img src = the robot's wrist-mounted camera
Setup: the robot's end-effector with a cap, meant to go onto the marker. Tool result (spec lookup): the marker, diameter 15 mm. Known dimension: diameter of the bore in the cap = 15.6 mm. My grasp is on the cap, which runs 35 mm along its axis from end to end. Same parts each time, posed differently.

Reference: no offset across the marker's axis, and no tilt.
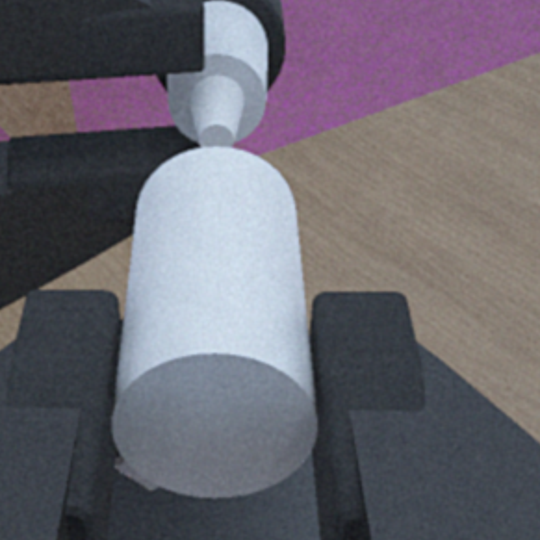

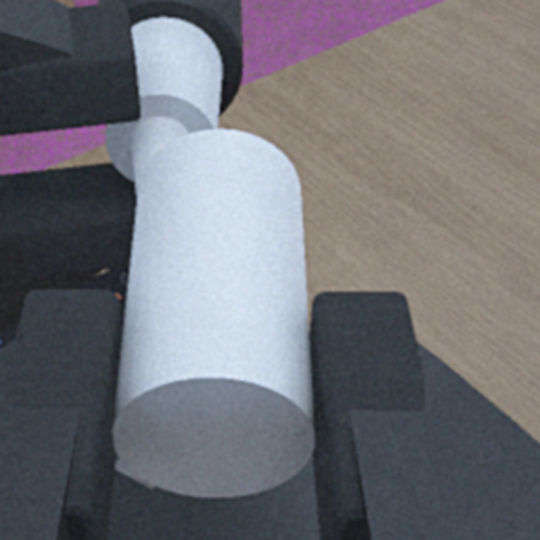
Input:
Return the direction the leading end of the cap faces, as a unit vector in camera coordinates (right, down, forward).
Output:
[0.04, -0.77, 0.63]

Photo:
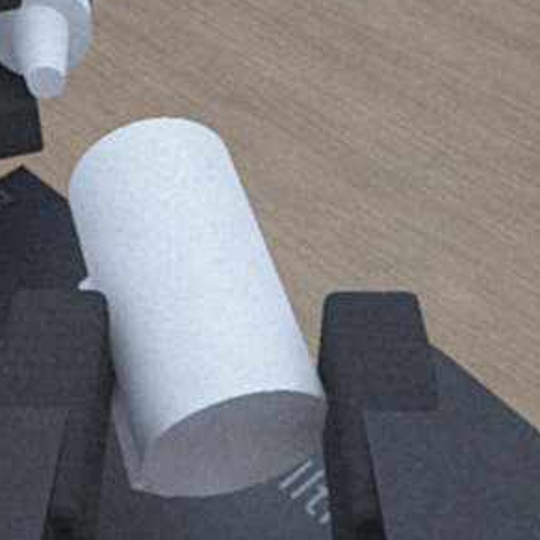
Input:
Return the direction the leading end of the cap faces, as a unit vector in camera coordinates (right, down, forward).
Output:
[-0.26, -0.82, 0.51]

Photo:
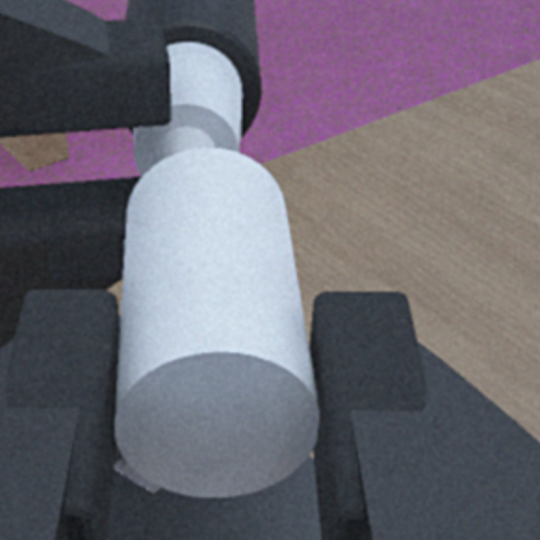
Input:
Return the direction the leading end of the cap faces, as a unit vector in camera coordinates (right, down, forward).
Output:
[-0.02, -0.68, 0.73]

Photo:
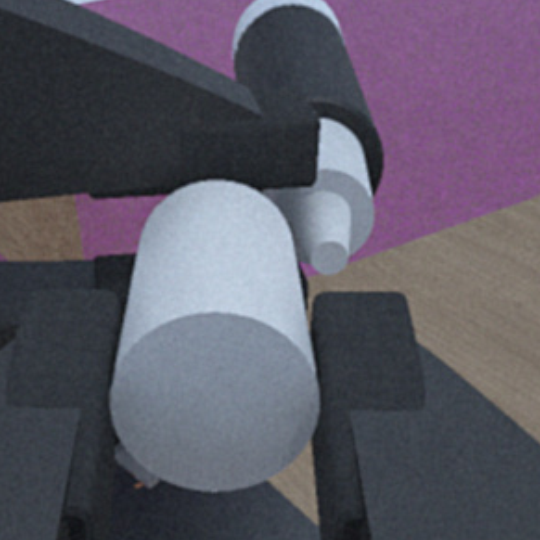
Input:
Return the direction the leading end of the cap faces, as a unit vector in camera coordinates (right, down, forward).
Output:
[0.03, -0.51, 0.86]
